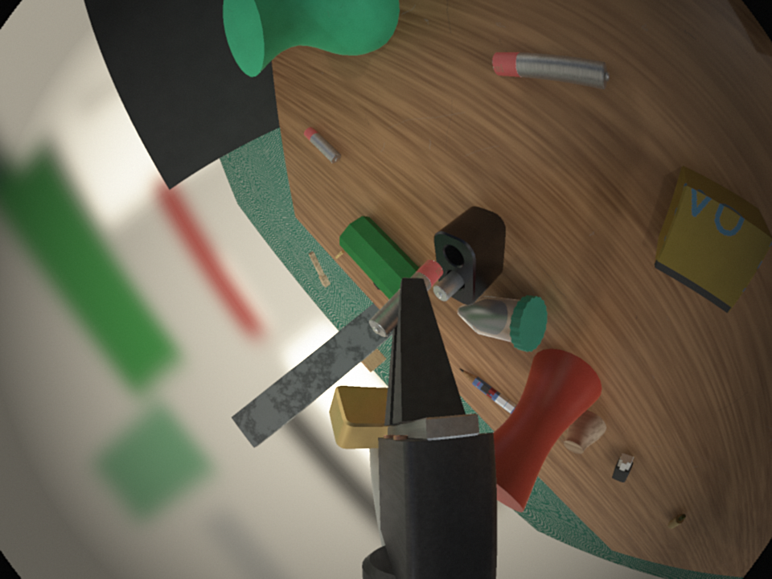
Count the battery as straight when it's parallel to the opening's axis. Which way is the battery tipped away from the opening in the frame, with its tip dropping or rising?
rising
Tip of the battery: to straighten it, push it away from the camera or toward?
Toward
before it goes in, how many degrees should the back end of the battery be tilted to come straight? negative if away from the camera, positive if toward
-2.1°
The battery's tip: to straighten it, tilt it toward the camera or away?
Toward, by 2.1°.
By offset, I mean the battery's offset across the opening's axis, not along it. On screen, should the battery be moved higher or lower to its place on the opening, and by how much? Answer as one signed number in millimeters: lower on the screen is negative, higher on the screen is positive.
-1.9 mm
